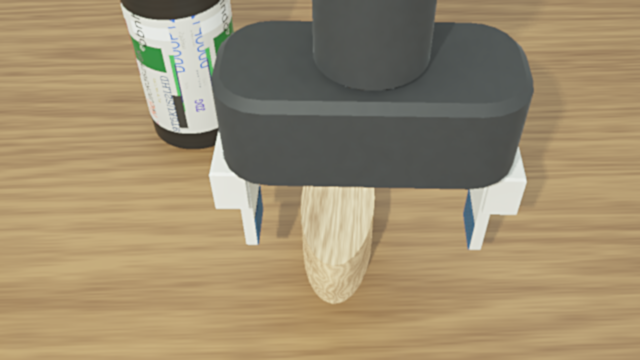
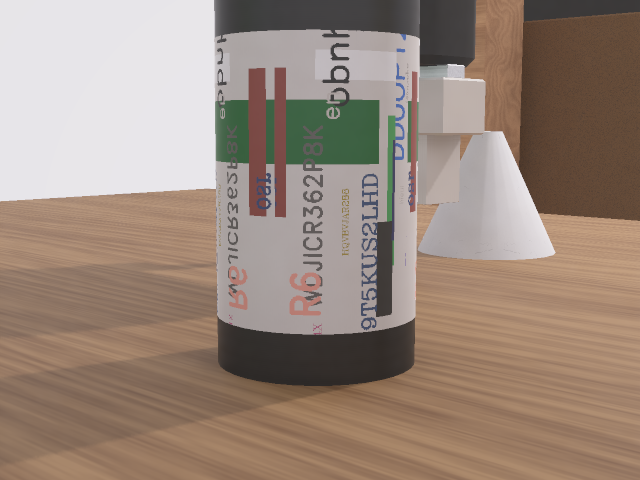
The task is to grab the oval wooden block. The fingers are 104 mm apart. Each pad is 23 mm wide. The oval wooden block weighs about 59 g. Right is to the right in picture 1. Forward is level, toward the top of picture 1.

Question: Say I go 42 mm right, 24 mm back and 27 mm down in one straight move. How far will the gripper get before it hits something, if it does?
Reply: About 28 mm
